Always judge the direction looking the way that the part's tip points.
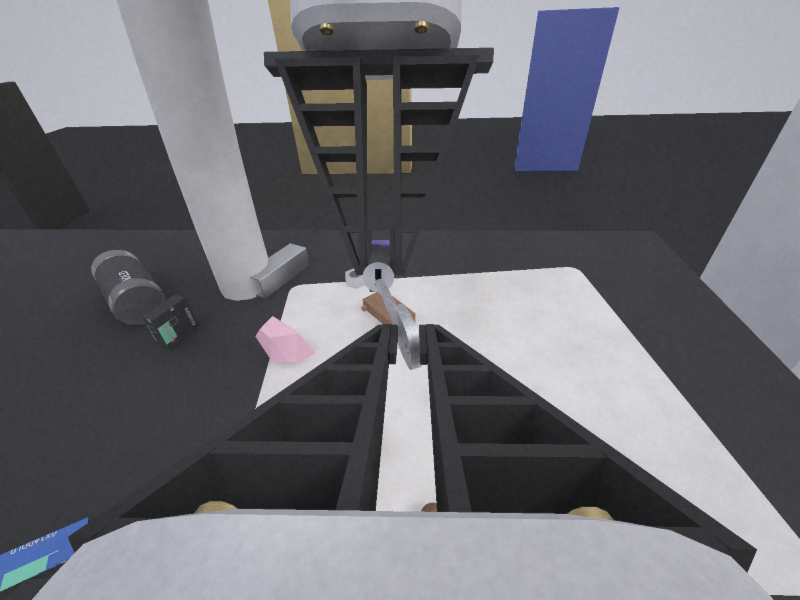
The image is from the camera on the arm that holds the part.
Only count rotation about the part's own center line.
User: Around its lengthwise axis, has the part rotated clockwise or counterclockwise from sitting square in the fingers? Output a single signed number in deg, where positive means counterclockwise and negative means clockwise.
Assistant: 5
